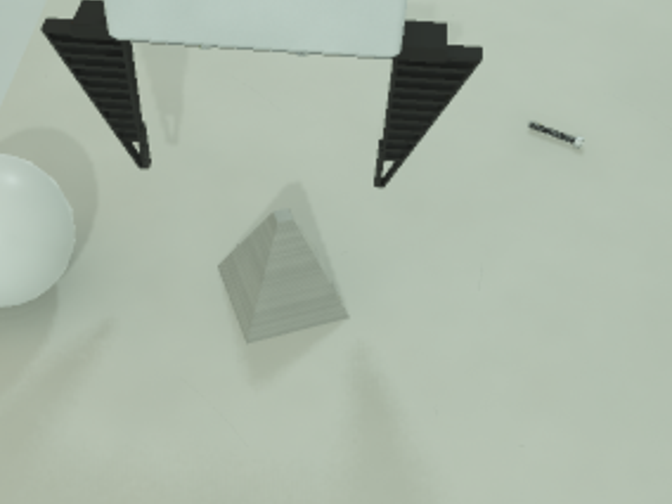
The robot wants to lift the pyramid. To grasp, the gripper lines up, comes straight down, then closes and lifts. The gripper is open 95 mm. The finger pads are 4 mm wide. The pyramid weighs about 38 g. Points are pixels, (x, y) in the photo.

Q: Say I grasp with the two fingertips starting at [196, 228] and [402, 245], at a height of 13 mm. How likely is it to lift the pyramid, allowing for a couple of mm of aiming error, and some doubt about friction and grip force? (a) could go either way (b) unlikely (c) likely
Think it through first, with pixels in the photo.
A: Way in: clear.
The fingers overlap it by 6 mm from their tips.
They meet a corner or a slope.
That's too steep for friction to hold.
Answer: b
